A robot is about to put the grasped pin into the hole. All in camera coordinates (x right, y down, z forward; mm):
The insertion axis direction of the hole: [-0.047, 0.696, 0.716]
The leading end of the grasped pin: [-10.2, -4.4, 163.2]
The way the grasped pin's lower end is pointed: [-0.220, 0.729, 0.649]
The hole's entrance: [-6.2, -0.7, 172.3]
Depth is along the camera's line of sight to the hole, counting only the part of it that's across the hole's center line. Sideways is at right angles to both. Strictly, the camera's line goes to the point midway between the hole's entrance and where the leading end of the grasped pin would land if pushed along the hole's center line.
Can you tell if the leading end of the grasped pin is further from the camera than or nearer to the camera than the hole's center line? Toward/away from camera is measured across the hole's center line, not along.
nearer
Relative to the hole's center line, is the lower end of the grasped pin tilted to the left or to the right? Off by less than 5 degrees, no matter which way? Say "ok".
left
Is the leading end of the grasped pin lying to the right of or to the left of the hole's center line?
left
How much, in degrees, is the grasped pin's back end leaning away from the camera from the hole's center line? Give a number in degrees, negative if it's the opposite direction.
4
